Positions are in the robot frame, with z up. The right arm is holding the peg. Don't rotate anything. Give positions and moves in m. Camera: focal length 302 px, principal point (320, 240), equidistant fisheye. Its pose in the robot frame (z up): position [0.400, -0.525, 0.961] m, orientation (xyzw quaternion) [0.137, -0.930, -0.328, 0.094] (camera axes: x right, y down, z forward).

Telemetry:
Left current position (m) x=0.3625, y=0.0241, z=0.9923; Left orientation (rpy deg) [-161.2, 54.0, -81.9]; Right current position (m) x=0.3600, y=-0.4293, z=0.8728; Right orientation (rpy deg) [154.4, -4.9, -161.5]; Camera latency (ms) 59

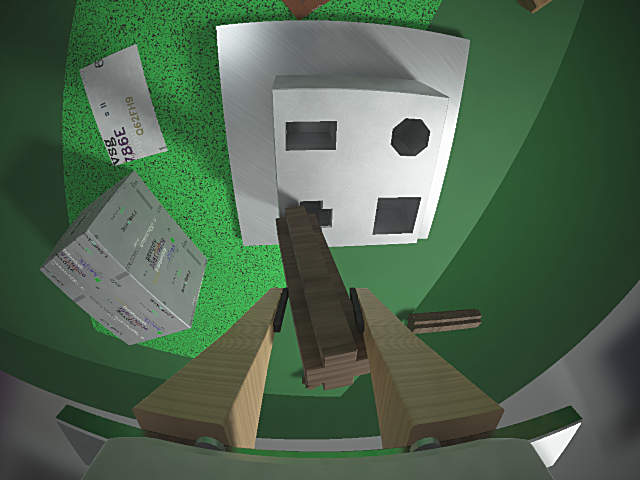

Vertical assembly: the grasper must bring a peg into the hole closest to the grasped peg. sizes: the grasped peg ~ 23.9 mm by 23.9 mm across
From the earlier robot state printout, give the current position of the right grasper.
x=0.3600, y=-0.4293, z=0.8728
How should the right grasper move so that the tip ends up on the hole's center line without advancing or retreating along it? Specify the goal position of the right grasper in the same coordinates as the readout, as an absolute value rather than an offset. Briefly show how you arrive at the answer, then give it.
Now at x=0.3600, y=-0.4293, z=0.8728
Move by x=-0.0091, y=-0.0027, z=0.0000
x: 0.3600 - 0.0091 = 0.3509
y: -0.4293 - 0.0027 = -0.4320
z: 0.8728 + 0.0000 = 0.8728
Answer: x=0.3509, y=-0.4320, z=0.8728
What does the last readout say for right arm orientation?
[154.4, -4.9, -161.5]
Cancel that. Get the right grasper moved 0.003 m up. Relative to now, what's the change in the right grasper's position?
x=0.0000, y=0.0000, z=0.0030
